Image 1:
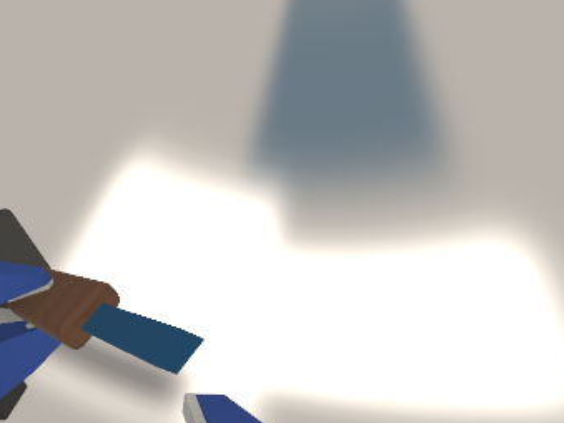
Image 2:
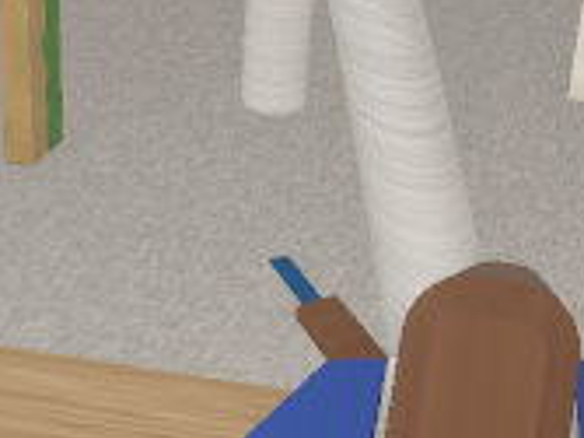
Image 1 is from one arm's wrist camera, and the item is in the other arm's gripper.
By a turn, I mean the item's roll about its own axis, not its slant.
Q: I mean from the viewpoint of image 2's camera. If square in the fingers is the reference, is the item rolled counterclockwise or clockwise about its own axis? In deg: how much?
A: Clockwise, 8 degrees
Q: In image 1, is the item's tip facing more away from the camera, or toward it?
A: Toward
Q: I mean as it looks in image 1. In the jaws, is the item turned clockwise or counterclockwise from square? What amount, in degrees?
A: Counterclockwise, 8 degrees
